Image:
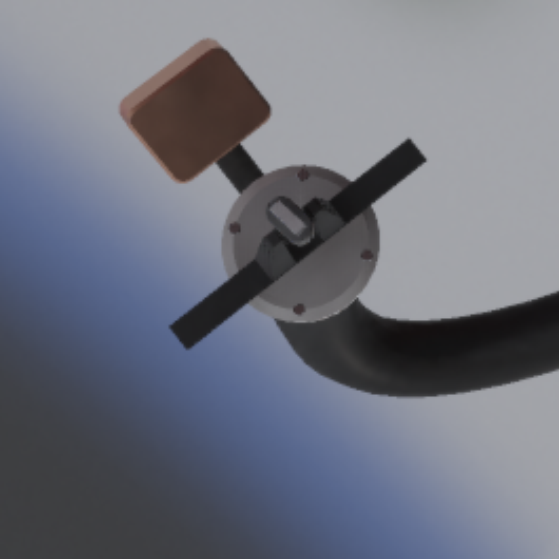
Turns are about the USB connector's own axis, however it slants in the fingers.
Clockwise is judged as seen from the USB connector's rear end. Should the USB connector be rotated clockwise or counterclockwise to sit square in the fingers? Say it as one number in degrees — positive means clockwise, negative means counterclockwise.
-9
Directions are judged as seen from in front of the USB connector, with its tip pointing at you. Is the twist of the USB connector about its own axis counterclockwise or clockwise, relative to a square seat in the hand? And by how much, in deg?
Counterclockwise, 9°
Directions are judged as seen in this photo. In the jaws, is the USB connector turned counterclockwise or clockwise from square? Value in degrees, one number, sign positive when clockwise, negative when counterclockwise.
-9
